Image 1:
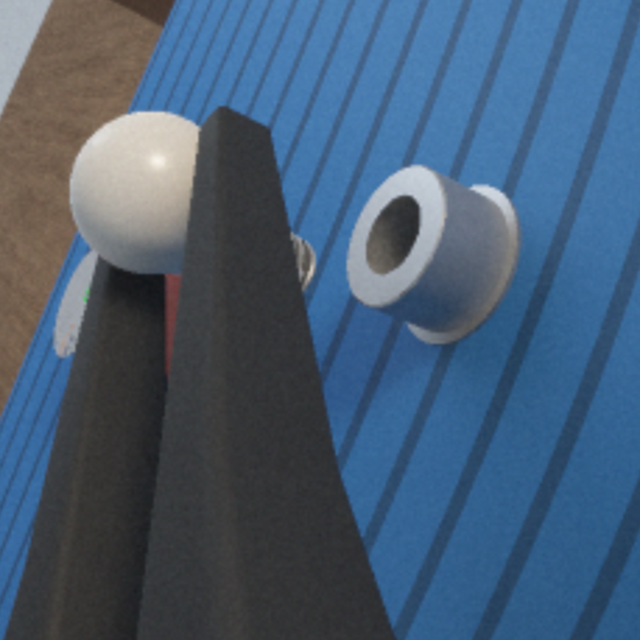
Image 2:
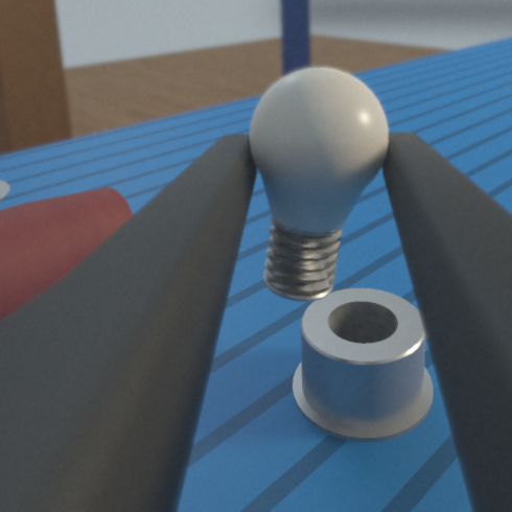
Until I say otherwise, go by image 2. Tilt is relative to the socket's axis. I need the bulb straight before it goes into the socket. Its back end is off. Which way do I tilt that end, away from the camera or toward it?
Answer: Toward the camera.
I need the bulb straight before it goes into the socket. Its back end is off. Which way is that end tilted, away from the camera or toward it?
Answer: Away from the camera.
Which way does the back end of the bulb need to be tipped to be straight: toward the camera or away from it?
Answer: The back end needs to be tipped toward the camera.
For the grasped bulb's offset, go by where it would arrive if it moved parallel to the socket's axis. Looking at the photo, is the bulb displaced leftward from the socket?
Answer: Yes
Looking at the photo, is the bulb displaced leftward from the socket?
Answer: Yes
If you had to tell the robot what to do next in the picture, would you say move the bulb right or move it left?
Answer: I'd say move it right.
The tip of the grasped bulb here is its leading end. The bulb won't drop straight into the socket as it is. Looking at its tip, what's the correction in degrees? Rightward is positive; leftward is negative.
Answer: +9°
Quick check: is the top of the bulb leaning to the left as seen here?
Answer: No.
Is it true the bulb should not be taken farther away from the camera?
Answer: No
